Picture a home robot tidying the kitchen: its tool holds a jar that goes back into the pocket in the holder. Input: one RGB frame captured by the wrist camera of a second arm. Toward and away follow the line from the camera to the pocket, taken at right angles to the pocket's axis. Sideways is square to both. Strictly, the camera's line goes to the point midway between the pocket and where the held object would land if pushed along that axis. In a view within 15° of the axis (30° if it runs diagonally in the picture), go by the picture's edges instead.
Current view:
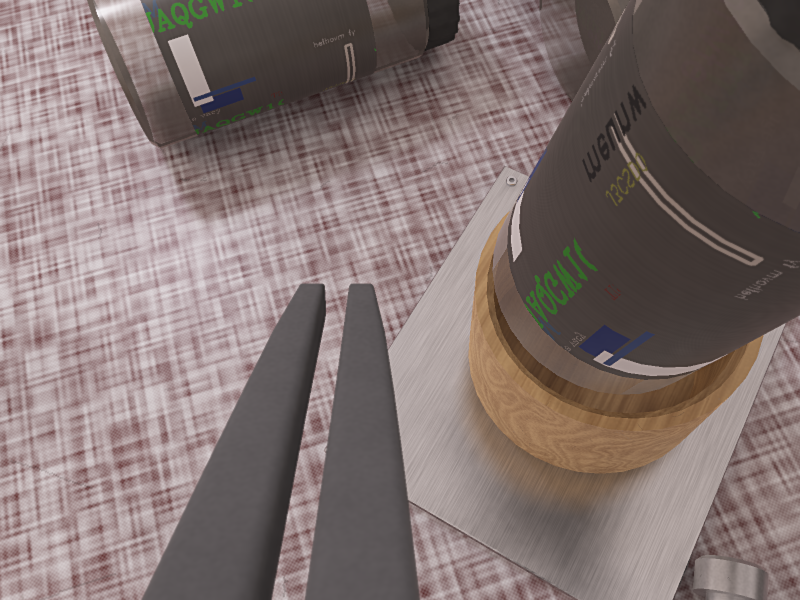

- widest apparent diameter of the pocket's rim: 254 px
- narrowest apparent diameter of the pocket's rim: 215 px
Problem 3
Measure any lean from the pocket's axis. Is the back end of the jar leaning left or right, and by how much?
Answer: Right, 11°
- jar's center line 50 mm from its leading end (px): [703, 184]
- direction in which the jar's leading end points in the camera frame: [-0.13, 0.35, 0.93]
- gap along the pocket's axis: 11 mm
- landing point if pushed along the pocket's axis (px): [597, 300]
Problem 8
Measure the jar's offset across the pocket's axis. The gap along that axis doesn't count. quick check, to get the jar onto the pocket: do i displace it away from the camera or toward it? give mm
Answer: away from the camera, 5 mm
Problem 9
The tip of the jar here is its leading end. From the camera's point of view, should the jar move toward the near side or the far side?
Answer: Toward the far side.
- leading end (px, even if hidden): [605, 281]
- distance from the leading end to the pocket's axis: 6 mm
